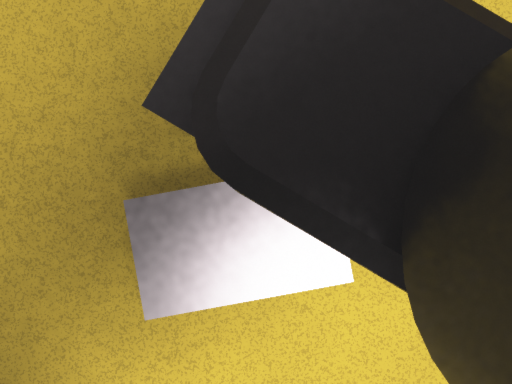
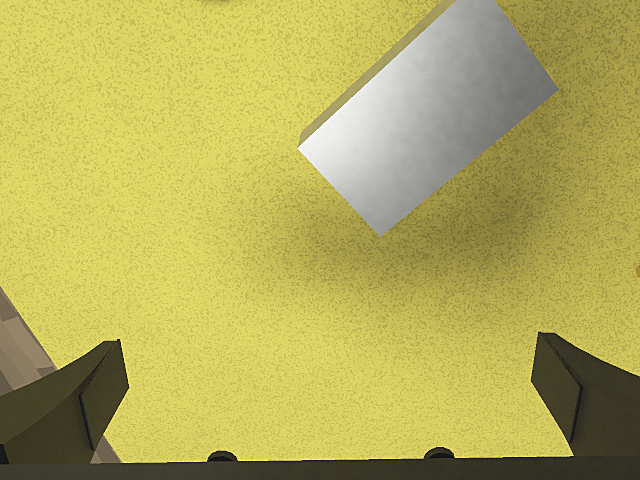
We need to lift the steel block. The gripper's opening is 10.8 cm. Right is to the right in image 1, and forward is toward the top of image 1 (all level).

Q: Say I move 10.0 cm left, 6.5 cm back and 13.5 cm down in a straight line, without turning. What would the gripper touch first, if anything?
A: Nothing
